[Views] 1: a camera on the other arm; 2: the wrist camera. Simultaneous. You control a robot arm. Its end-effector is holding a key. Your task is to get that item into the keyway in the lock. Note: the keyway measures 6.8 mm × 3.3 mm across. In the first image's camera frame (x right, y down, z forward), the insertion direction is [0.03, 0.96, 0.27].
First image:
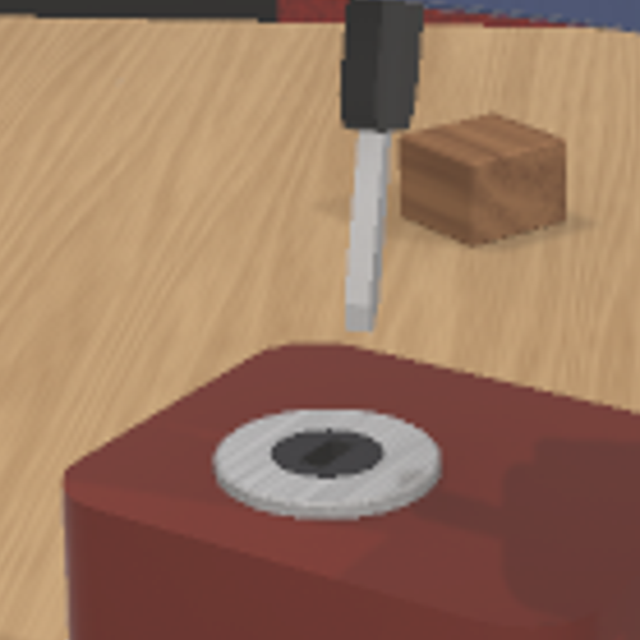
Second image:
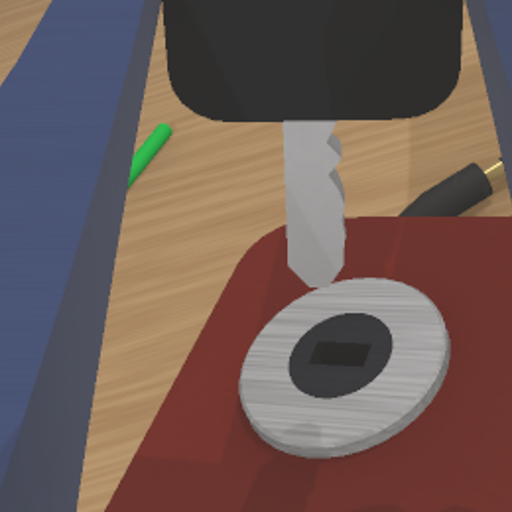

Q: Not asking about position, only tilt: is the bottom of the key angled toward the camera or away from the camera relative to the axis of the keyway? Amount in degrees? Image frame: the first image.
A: toward, 16 degrees
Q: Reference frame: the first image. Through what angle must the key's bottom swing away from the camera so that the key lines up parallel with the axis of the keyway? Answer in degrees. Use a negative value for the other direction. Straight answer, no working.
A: 16
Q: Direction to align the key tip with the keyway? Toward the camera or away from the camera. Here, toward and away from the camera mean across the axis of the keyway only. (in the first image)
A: toward
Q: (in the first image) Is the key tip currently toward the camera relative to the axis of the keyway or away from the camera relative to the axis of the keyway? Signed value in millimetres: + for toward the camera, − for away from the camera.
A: -1.2
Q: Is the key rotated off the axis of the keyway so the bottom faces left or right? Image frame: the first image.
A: left
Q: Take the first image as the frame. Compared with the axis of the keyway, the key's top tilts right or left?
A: right
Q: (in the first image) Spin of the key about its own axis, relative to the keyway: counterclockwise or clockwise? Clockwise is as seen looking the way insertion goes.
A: counterclockwise
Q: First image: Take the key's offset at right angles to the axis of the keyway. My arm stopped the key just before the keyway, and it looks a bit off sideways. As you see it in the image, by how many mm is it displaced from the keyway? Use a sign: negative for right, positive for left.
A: -3.7 mm
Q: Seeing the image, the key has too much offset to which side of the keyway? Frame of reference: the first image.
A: The right
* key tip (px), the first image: [359, 330]
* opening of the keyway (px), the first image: [327, 453]
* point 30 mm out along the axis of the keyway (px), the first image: [322, 190]
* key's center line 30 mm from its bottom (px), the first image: [383, 50]
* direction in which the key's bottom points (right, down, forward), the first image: [-0.09, 1.00, -0.01]
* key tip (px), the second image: [318, 278]
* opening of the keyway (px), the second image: [340, 354]
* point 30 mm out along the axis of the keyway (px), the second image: [251, 140]
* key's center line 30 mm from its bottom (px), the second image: [313, 35]
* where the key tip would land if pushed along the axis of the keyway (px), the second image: [357, 372]
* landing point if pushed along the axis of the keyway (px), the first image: [361, 448]
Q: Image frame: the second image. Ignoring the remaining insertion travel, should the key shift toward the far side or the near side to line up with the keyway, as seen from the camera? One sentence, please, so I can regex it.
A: It should shift toward the far side.
